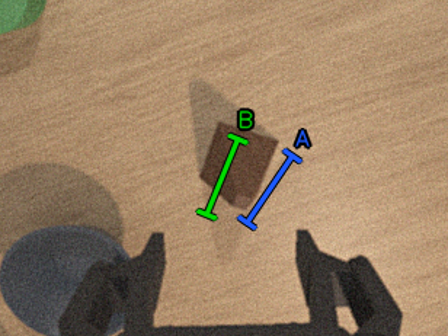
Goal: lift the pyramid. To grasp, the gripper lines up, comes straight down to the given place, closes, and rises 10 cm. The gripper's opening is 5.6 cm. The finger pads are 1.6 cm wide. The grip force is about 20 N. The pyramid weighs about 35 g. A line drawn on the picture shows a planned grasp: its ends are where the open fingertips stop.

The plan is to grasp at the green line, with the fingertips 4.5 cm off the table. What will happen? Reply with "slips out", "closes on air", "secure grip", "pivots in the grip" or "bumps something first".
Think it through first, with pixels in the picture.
Open fingertips: (206, 214) and (237, 139)
Way in: clear.
The fingers overlap it by 1.8 cm from their tips.
Width at the pads: 2.0 cm
Once gripped, the pads press on it about 15° from head-on.
Weight: about 35 g
Center of mass: (239, 170), 0.8 cm horizontally from the middle of where it's gripped
The pads can hold that.
Answer: secure grip
